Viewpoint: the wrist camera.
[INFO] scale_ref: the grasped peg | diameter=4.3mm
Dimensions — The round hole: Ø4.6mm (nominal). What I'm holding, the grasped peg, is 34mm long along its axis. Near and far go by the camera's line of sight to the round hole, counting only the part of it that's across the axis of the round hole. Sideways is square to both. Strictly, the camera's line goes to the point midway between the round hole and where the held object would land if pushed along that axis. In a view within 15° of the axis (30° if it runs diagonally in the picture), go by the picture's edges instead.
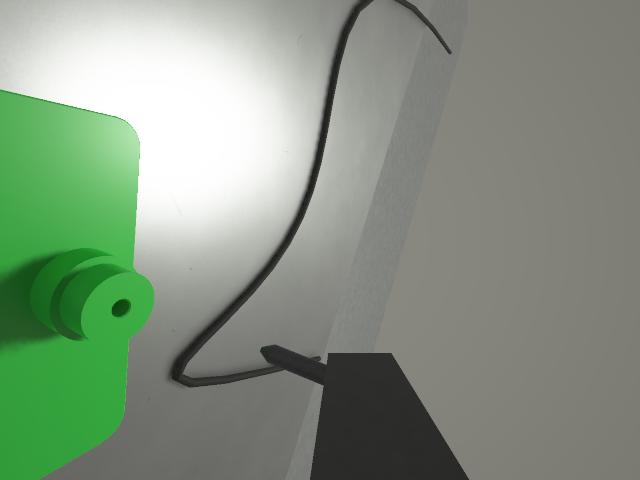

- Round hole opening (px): (121, 308)
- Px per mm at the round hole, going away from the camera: 3.3
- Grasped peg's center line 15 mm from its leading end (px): (321, 373)
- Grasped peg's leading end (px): (261, 349)
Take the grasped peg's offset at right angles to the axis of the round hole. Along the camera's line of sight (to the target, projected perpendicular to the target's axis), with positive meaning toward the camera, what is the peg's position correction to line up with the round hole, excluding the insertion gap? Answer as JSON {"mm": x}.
{"mm": 9.9}
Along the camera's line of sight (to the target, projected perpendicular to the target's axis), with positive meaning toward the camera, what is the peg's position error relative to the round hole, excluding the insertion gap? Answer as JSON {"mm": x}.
{"mm": -9.9}
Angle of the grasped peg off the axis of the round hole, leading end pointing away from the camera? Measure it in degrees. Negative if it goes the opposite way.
-15
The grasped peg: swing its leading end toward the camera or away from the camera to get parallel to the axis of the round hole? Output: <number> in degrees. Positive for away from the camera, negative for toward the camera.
15
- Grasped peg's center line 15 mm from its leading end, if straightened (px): (317, 374)
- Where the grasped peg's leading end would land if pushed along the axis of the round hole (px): (159, 304)
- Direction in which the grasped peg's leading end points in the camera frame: [-0.93, -0.30, 0.20]
